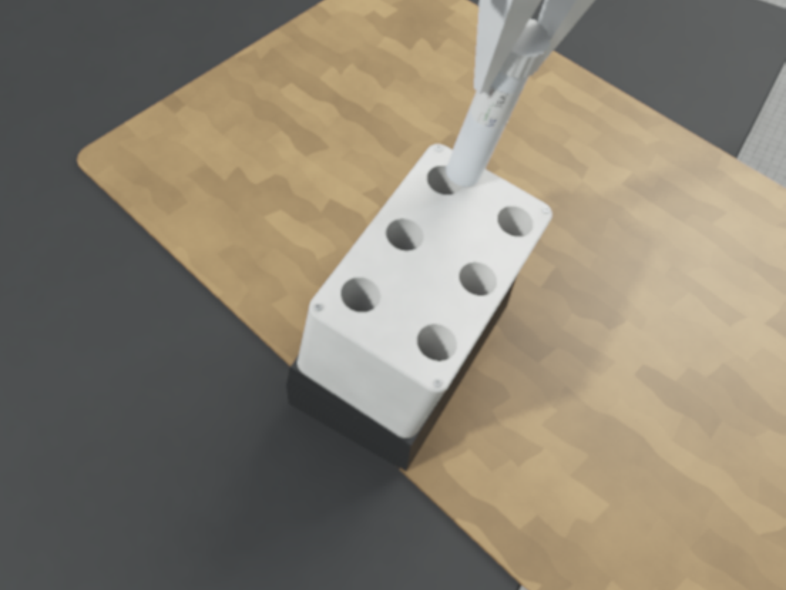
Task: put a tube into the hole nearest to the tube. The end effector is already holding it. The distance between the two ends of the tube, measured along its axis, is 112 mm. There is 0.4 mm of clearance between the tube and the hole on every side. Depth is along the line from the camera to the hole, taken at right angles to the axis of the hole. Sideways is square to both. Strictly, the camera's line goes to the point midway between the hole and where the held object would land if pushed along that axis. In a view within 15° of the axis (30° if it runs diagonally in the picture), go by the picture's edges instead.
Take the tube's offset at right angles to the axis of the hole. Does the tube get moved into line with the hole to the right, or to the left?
left
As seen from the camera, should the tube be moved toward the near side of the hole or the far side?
near
